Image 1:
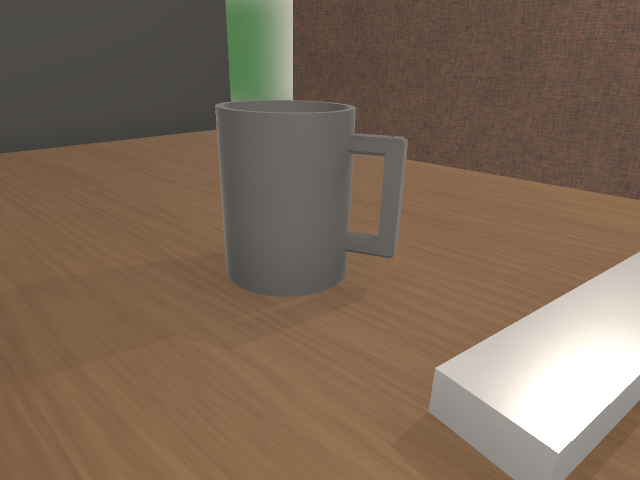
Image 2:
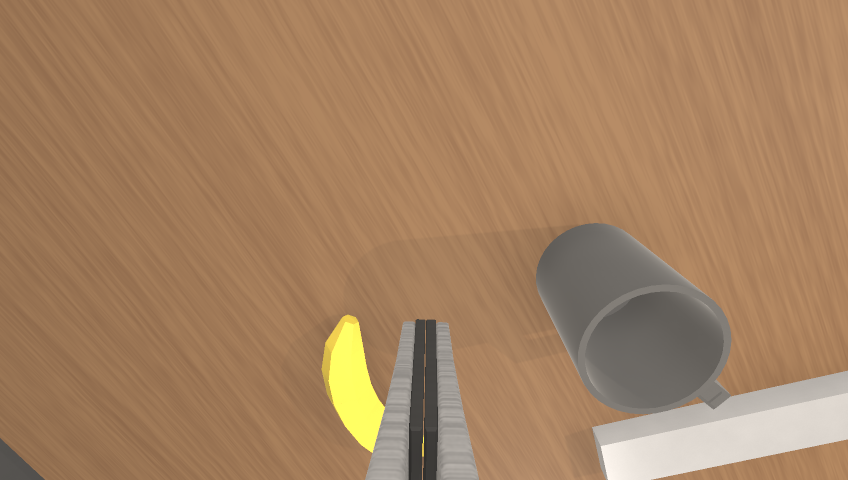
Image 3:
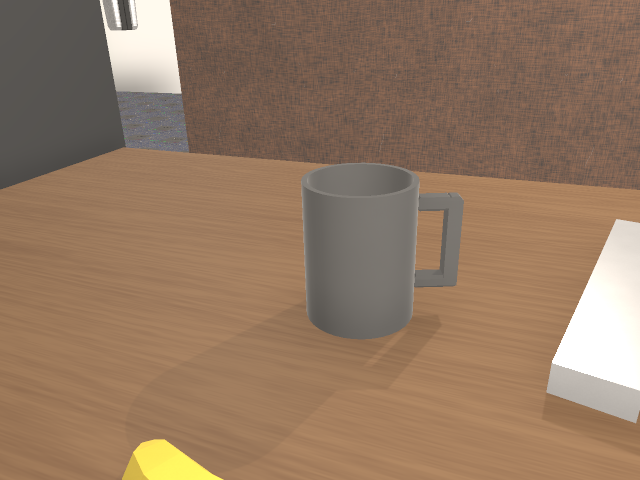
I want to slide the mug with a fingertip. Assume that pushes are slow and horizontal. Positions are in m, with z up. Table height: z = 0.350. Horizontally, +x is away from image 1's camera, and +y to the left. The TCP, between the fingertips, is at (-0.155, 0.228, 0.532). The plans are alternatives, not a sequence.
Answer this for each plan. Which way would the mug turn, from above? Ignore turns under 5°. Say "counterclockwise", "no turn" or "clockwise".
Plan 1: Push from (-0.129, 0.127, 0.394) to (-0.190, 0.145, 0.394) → counterclockwise
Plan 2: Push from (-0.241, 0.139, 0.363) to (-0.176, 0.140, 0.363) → clockwise
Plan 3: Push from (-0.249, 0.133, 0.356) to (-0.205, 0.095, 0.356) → counterclockwise
